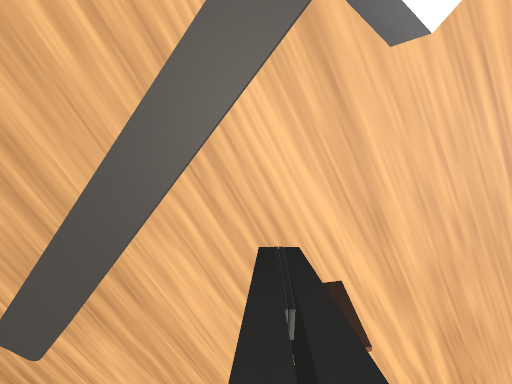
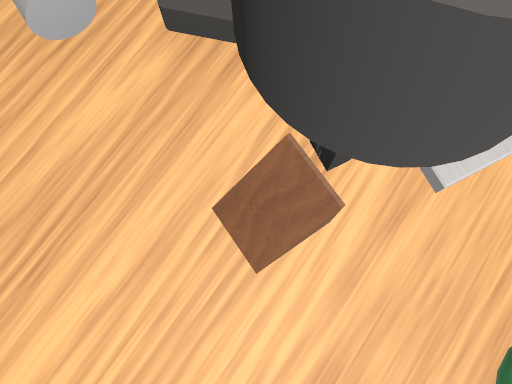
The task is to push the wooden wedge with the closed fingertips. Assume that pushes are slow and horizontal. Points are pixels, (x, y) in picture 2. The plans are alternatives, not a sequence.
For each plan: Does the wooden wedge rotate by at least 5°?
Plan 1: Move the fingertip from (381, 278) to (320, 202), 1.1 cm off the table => Yes
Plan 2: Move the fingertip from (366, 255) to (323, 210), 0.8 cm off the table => Yes
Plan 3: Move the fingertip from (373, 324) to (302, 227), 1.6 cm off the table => No
